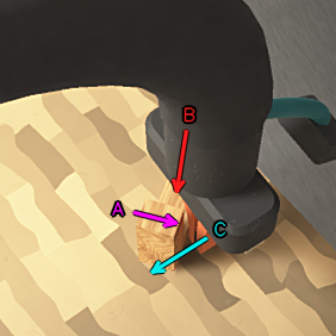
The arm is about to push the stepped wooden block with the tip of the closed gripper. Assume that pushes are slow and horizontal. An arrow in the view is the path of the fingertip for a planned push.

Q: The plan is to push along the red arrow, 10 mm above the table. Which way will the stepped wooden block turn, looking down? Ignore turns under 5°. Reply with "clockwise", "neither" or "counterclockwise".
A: neither

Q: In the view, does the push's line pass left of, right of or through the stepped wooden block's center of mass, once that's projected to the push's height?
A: Through it

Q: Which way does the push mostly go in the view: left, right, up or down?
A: down
